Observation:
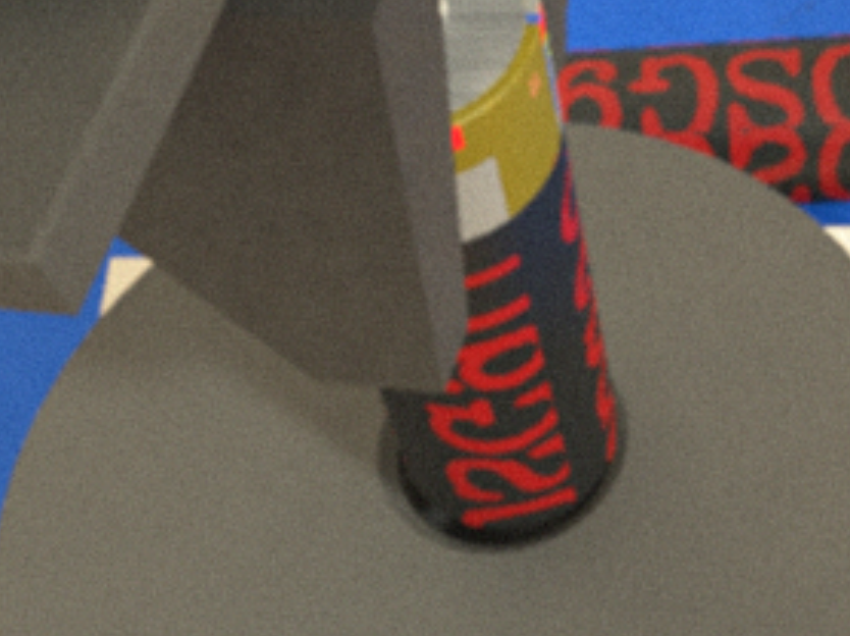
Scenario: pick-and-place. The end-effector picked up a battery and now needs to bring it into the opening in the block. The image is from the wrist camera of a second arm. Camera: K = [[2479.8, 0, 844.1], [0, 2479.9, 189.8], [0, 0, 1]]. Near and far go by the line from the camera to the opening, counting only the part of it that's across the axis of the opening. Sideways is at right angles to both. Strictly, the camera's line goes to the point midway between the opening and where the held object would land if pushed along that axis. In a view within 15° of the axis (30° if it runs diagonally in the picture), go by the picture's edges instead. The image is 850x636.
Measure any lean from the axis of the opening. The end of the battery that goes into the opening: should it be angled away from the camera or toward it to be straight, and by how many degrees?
Toward the camera, 5°
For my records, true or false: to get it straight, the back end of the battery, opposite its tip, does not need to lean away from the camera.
False
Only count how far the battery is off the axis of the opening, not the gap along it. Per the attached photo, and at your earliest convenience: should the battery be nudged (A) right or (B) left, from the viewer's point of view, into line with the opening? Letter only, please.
B
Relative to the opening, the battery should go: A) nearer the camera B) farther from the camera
B
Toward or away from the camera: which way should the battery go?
Away from the camera
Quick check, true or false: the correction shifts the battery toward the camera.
False
